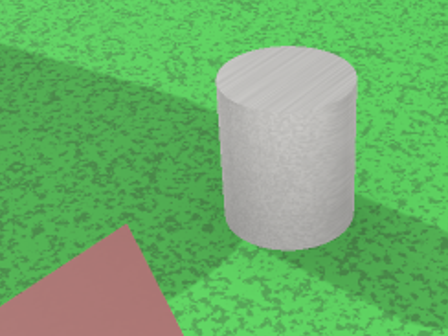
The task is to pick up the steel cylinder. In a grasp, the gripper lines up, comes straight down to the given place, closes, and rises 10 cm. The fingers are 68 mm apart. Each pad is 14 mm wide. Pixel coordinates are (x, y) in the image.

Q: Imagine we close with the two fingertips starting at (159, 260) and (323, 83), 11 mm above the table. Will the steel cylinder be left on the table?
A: No
